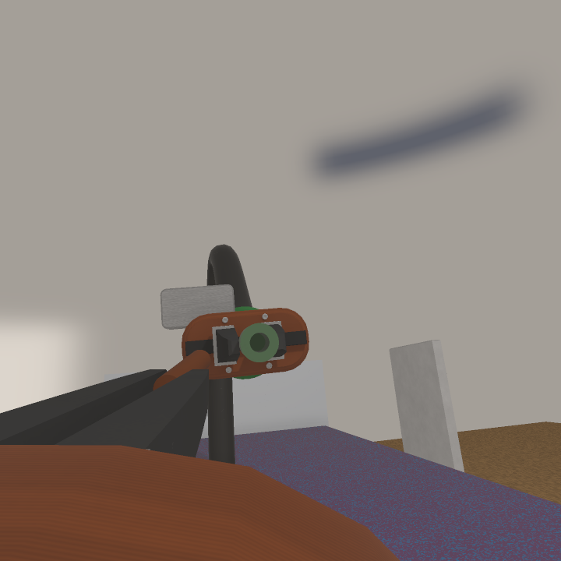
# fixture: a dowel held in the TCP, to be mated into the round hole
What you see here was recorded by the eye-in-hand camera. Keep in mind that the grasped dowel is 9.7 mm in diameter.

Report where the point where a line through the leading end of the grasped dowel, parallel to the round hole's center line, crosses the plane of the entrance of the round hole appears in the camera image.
(202, 358)
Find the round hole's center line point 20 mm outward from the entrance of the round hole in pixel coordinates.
(263, 342)
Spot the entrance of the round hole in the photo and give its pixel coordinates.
(259, 342)
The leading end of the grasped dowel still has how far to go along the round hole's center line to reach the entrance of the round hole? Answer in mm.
Can't tell exactly when looking along the axis: roughly 13 to 34 mm. A side view would settle it.
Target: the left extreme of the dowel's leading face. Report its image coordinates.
(189, 360)
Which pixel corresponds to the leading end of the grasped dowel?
(200, 360)
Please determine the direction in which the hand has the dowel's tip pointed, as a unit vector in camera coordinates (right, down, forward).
[0.03, 0.00, 1.00]
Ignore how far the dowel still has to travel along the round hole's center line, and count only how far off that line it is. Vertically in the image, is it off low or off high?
Low
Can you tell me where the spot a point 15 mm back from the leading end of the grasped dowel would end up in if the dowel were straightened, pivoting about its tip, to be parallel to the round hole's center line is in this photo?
(197, 362)
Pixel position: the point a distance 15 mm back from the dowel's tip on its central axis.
(191, 368)
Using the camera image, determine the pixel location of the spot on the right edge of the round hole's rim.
(269, 342)
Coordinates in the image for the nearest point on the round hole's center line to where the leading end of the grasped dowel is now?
(263, 342)
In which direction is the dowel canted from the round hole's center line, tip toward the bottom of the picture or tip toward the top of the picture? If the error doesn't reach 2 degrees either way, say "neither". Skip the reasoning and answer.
up
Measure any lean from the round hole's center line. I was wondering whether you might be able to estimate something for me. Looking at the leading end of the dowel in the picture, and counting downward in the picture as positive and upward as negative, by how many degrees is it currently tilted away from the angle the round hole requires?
-9°
